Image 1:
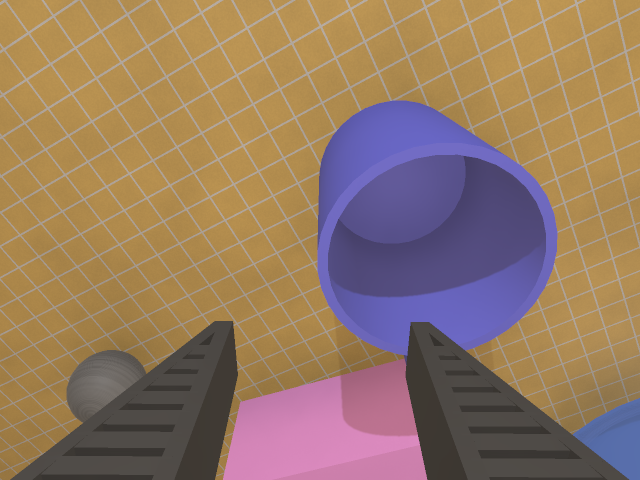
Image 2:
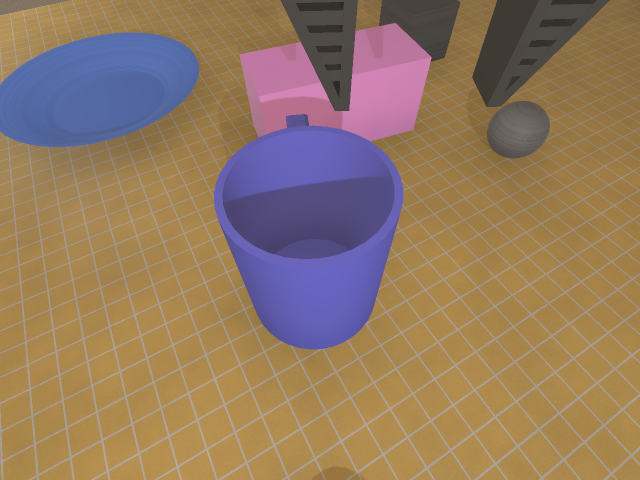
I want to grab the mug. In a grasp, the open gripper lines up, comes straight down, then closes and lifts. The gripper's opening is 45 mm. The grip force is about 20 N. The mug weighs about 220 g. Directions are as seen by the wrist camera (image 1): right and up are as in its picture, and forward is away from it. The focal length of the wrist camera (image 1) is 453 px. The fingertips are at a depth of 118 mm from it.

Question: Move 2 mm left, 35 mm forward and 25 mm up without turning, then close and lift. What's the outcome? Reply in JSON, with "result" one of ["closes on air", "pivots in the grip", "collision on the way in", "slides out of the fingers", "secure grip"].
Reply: {"result": "secure grip"}

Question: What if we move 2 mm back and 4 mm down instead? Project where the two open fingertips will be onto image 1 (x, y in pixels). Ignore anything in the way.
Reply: [234, 368] and [409, 369]

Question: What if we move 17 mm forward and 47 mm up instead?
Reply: [246, 178] and [396, 178]
